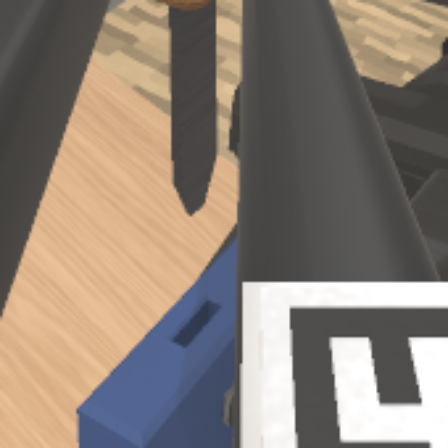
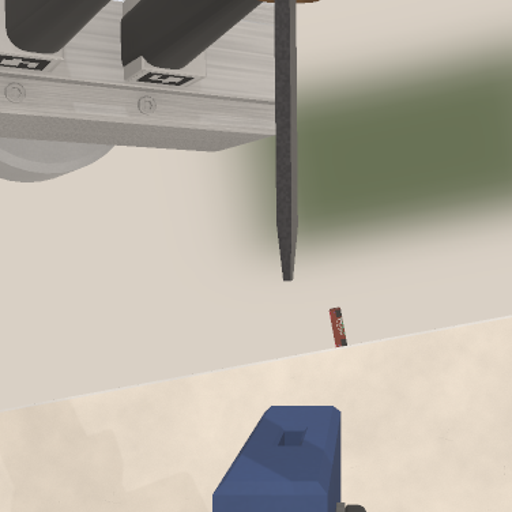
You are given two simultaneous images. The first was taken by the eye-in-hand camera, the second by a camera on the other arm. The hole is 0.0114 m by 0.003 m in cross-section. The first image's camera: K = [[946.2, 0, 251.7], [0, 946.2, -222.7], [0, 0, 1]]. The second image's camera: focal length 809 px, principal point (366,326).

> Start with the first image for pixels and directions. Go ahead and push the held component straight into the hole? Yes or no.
Yes. It's lined up and straight, so push it straight in.
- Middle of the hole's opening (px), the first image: (197,320)
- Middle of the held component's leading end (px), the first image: (195,209)
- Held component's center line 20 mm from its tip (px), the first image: (194,105)
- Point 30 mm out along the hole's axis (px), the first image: (195,171)
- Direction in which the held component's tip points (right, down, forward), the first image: [0.00, 0.98, 0.21]
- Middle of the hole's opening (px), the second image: (290,435)
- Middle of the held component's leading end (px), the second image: (288,280)
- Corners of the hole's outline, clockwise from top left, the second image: (284,427), (304,427), (297,444), (276,444)
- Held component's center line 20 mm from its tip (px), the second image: (286,140)
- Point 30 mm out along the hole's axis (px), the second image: (289,230)
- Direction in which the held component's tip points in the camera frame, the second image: [0.00, 1.00, 0.09]
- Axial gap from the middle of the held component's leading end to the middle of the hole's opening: 22.8 mm
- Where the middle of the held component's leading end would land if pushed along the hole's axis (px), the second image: (289,435)
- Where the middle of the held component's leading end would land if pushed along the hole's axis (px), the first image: (197,321)
